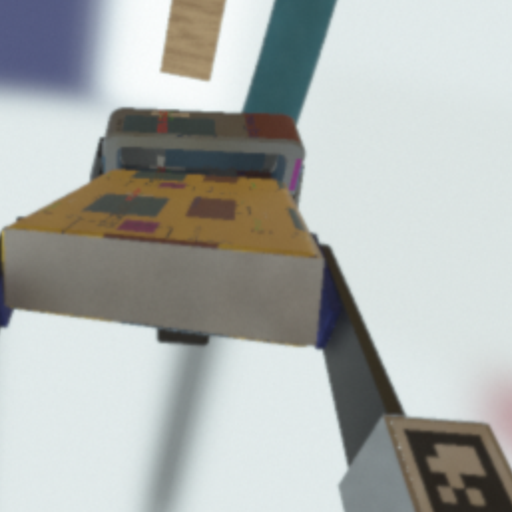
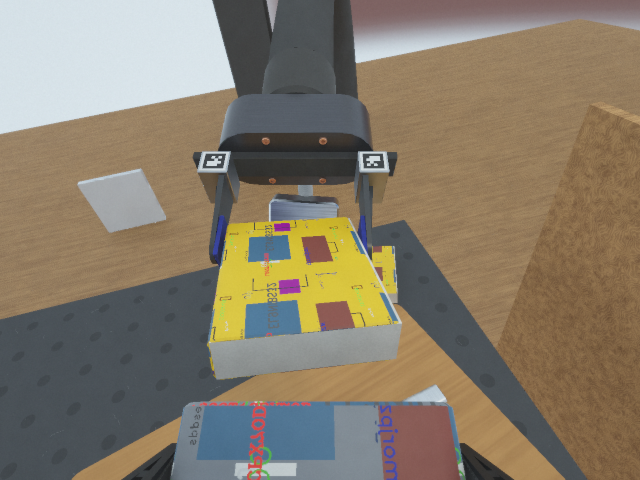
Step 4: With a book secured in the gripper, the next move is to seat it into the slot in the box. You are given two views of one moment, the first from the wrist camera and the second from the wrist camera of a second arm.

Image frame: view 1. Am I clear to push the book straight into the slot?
No. Swing the book's rear end 6° right and 29° away from the camera, pivoting on its leading end. Roll it 3° clockwise, as seen from its rear end. Shift the book 3 mm right. Then push it straight in.
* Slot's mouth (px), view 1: (199, 171)
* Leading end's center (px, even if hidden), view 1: (192, 199)
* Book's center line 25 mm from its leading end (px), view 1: (184, 214)
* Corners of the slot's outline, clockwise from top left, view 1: (116, 146), (289, 154), (279, 196), (117, 187)
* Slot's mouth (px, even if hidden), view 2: (316, 407)
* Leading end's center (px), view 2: (307, 351)
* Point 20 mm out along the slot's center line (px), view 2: (317, 349)
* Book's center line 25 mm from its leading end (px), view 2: (300, 307)
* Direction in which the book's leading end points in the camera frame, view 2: [0.15, 0.49, -0.86]
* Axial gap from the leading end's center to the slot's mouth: 19 mm
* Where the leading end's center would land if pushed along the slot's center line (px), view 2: (306, 407)
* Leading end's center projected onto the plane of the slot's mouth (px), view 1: (191, 171)
